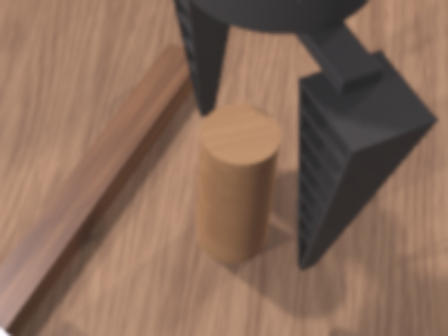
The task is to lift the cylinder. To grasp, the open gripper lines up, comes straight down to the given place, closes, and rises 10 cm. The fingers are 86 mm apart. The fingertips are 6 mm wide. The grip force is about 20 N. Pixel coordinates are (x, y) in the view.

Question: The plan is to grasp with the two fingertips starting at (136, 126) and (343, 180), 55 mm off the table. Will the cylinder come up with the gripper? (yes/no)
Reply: yes
